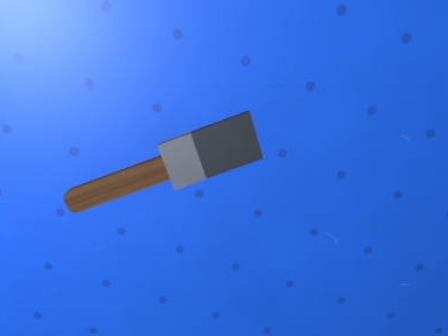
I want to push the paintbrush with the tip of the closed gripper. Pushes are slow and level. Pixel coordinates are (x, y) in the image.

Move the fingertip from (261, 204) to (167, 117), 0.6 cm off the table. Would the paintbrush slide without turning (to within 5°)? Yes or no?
No
